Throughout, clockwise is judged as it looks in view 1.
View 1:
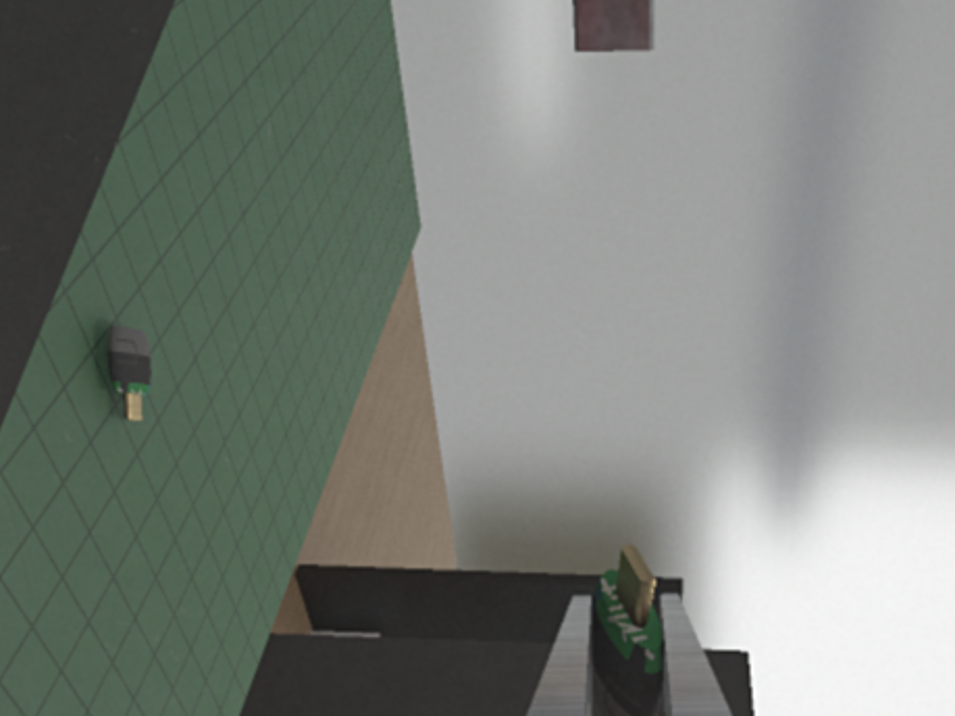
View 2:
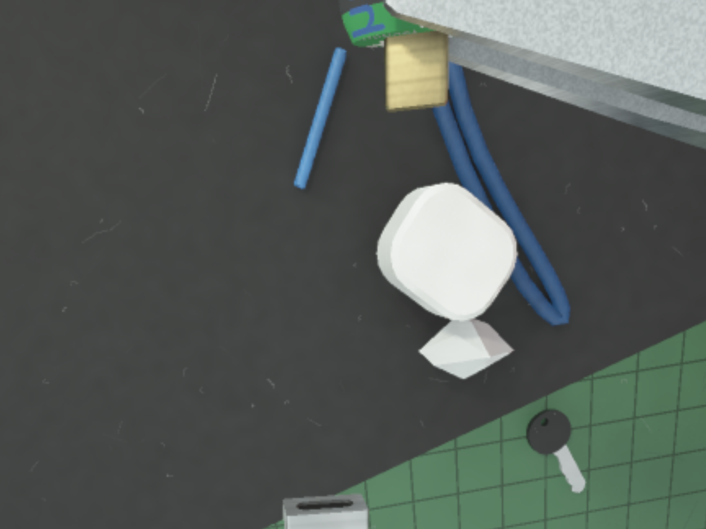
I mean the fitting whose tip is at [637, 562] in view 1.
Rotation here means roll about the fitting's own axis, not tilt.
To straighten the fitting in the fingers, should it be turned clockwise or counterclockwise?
clockwise
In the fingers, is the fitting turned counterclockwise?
yes
